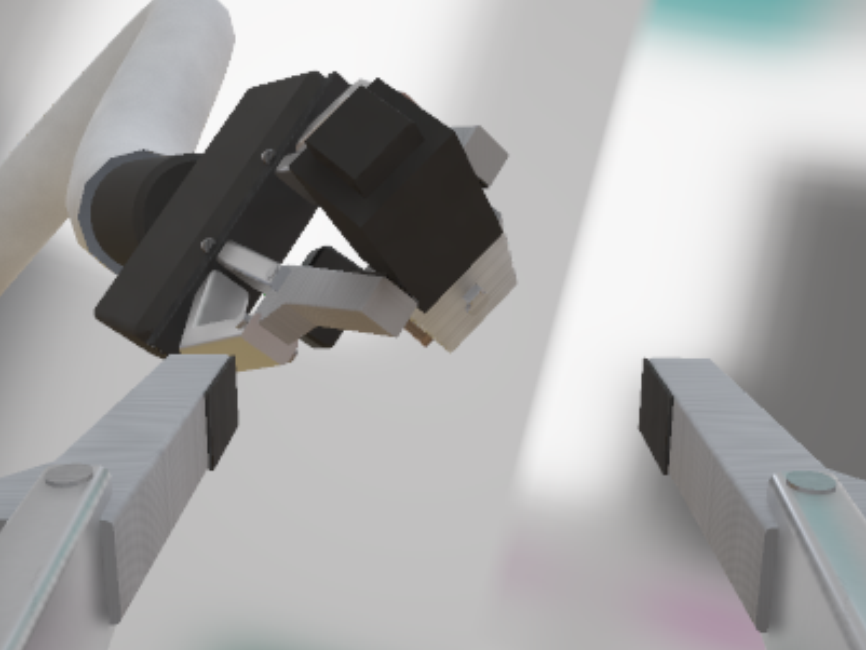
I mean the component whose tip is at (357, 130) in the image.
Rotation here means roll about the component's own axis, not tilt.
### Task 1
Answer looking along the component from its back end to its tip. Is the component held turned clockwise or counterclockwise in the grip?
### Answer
counterclockwise
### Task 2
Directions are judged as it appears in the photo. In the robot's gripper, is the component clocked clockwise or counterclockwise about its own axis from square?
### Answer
clockwise
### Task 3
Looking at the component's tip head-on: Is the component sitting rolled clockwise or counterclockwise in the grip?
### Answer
clockwise
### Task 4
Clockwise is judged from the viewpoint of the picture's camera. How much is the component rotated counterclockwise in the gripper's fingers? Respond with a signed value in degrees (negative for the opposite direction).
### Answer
-14
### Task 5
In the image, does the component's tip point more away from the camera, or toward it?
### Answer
toward
